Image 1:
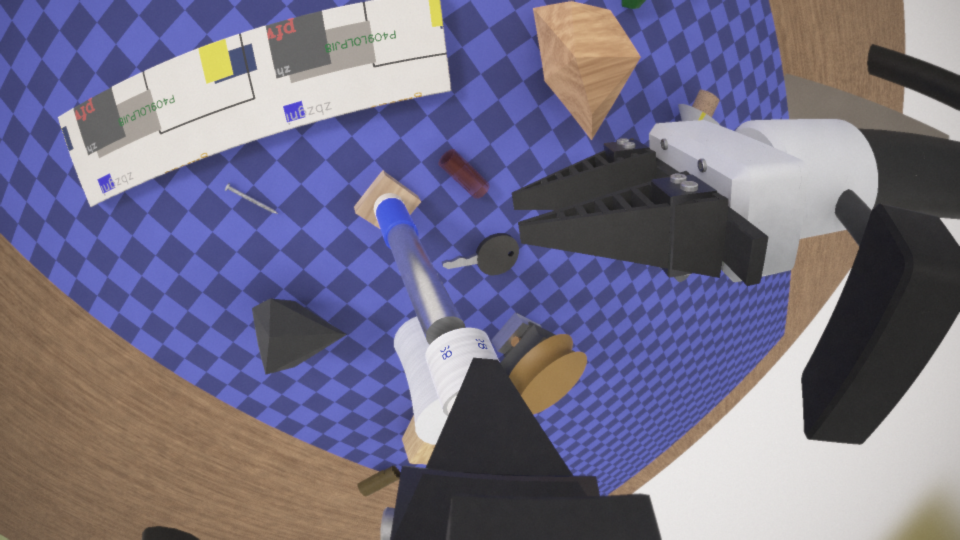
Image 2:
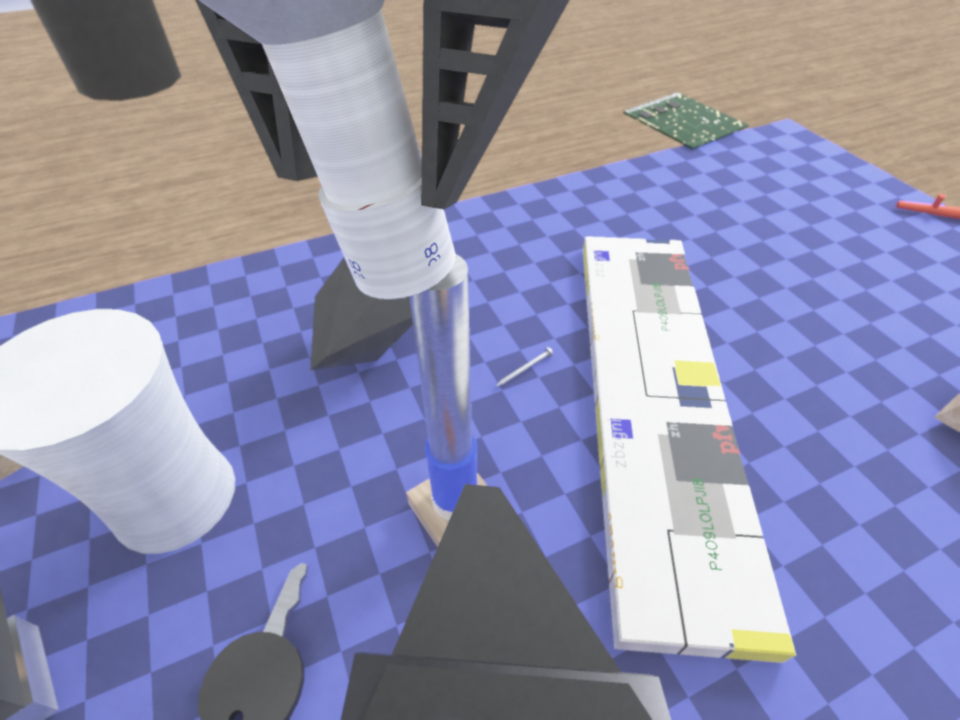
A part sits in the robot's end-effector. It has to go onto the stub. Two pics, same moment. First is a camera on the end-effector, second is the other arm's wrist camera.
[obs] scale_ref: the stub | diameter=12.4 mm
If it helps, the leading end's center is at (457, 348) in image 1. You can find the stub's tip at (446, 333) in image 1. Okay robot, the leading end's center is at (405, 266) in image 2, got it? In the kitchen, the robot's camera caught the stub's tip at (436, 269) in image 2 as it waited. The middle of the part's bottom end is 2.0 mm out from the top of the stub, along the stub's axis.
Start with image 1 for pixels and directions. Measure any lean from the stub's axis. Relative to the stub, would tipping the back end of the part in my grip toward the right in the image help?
Yes
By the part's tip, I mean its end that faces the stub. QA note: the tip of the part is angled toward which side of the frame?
Right
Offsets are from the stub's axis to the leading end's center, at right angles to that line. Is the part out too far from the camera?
Yes
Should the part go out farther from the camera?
No
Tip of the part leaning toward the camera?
Yes
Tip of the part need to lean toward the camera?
No
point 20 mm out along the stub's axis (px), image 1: (468, 380)
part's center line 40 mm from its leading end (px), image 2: (328, 43)
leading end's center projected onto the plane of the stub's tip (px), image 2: (406, 274)
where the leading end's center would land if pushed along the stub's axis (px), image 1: (455, 344)
